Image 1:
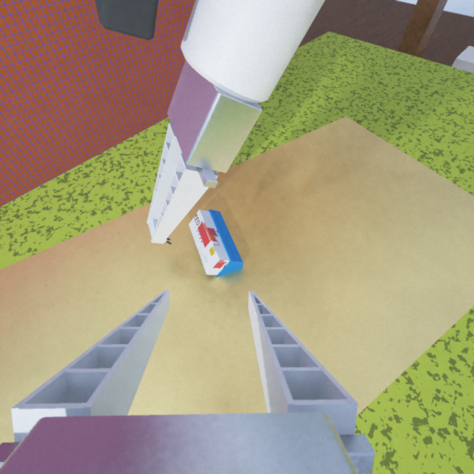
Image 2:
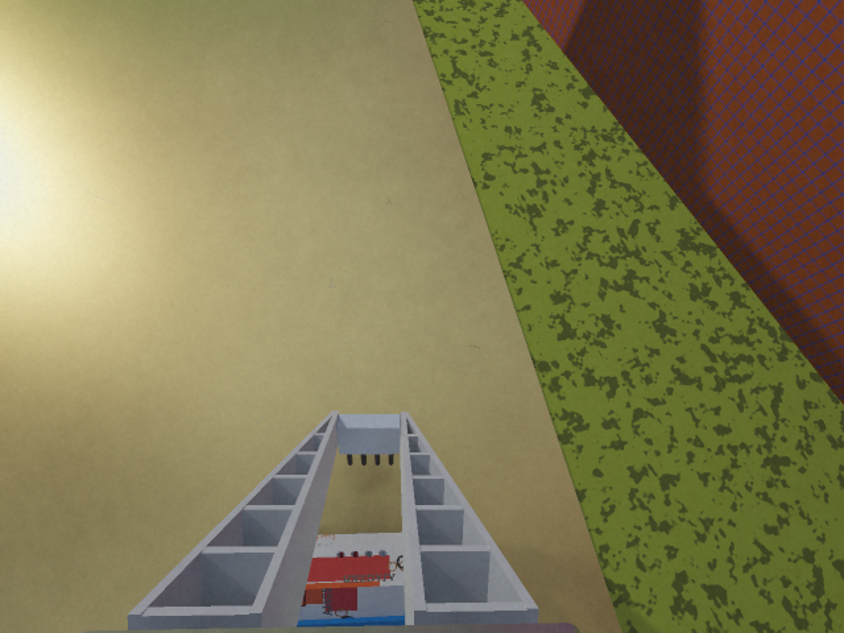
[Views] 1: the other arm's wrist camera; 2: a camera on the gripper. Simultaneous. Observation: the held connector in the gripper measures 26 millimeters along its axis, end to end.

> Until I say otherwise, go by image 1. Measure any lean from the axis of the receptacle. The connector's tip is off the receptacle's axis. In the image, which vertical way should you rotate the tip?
Up
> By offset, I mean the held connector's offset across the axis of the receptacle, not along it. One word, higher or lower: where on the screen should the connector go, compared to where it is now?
higher
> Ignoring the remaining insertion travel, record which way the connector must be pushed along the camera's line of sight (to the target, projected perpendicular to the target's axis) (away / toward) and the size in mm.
Toward, 11 mm
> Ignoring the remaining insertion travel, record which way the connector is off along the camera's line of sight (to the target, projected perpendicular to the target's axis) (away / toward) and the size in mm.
Away, 11 mm
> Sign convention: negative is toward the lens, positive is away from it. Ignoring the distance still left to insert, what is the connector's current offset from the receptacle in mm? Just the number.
11
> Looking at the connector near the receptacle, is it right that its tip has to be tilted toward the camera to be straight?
Yes
